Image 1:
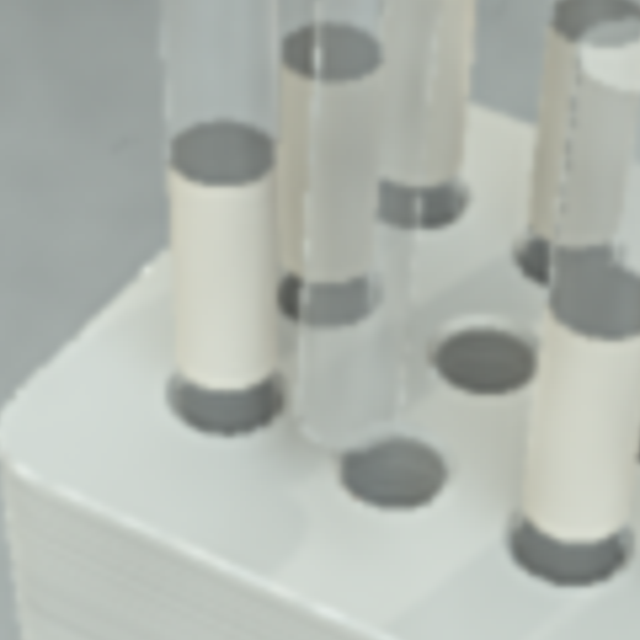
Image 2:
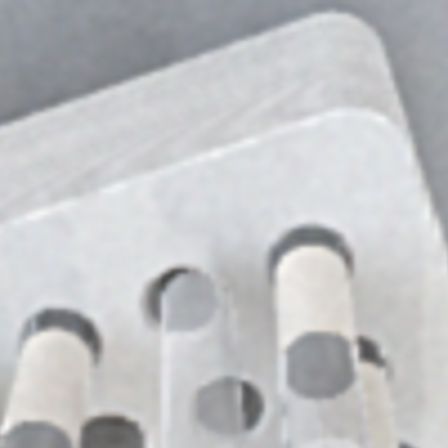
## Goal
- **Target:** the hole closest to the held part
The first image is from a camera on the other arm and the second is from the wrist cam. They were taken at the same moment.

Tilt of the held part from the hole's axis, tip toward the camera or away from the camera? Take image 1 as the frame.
toward

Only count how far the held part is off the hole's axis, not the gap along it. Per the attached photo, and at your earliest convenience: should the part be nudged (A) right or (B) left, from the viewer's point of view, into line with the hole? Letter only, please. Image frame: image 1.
A

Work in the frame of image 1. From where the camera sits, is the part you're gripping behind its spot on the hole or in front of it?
In front

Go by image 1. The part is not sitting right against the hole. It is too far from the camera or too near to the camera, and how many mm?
Too near to the camera, by 1.1 mm.

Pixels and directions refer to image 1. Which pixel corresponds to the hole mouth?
(394, 464)

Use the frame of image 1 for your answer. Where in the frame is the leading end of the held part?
(347, 421)

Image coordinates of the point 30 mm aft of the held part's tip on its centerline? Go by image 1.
(369, 132)

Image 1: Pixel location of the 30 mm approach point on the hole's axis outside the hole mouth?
(409, 206)

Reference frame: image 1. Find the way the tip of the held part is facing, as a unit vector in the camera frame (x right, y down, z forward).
[-0.07, 0.73, 0.68]

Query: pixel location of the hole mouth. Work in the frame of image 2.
(183, 303)

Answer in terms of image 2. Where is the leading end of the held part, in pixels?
(197, 298)

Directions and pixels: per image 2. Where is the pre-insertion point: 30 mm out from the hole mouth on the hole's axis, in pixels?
(175, 418)

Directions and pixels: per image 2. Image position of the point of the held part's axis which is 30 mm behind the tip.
(204, 435)

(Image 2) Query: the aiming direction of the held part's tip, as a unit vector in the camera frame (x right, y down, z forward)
[-0.05, -0.58, 0.81]

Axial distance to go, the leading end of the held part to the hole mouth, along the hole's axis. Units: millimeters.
6.2 mm

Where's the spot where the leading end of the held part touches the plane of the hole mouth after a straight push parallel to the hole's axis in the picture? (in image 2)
(198, 277)

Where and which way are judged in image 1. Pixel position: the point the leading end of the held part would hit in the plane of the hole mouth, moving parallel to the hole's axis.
(345, 470)
